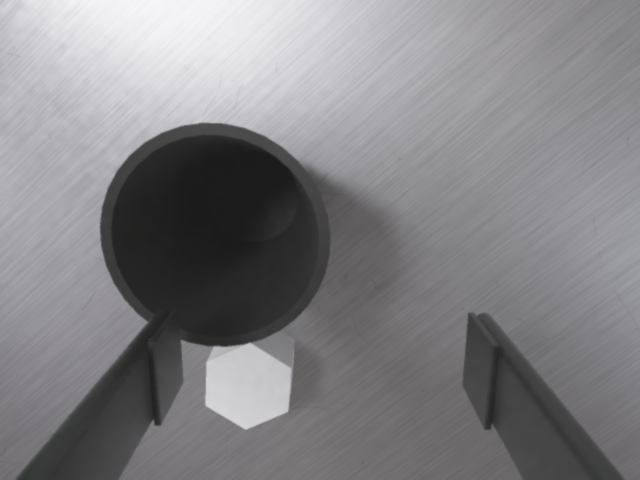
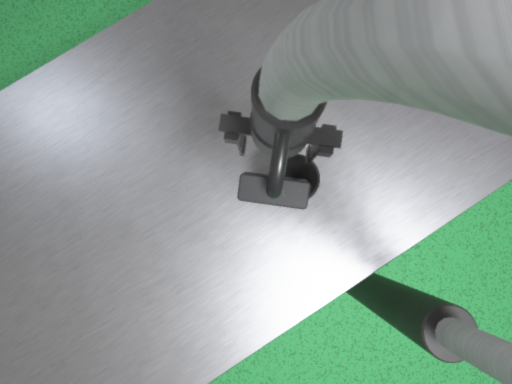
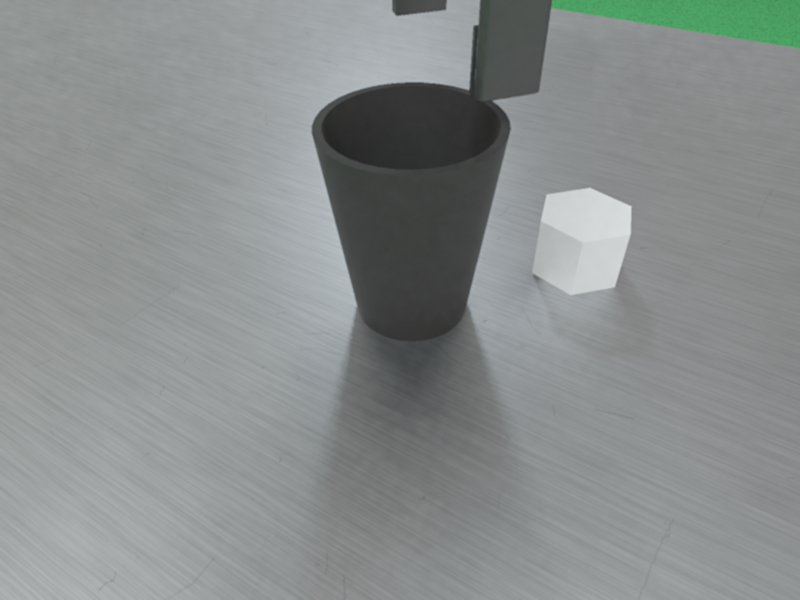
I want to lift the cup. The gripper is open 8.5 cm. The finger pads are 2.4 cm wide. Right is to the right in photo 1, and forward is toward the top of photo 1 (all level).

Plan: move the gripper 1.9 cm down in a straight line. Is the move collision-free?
No
